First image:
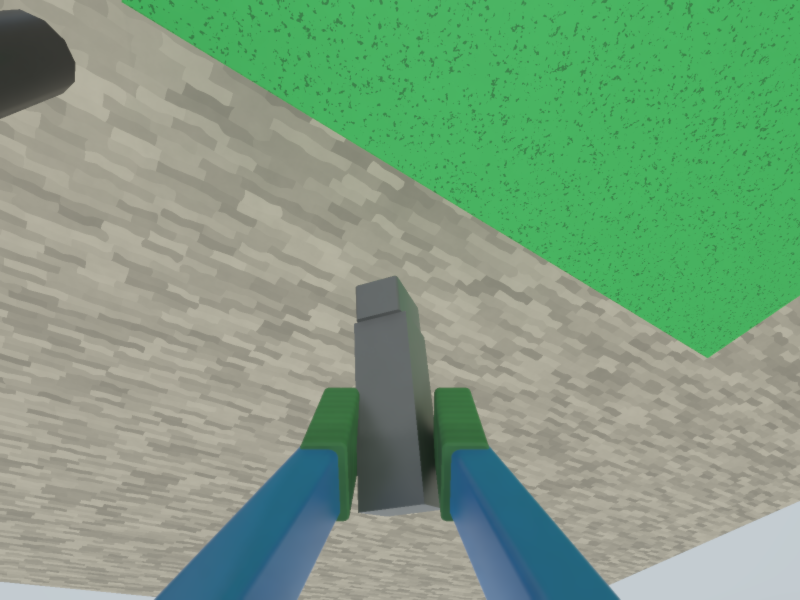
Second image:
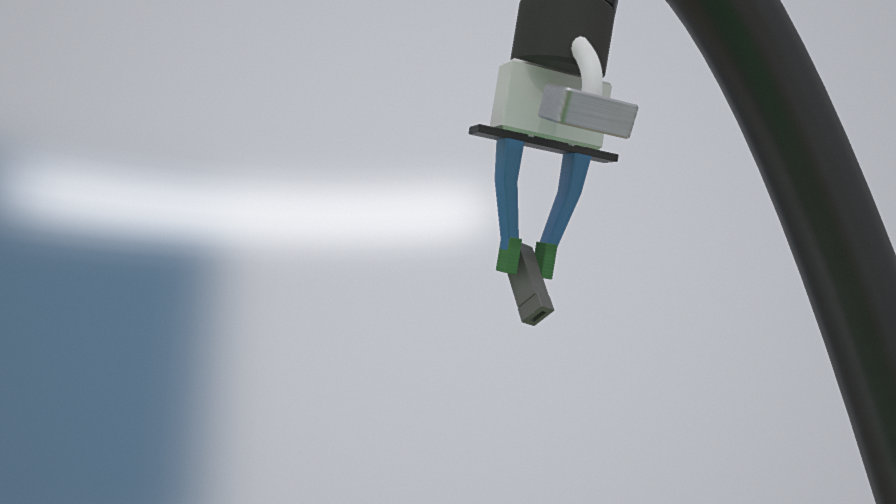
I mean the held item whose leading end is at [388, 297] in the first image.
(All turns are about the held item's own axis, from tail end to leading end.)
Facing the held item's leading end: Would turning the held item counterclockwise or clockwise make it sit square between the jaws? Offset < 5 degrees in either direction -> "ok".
counterclockwise
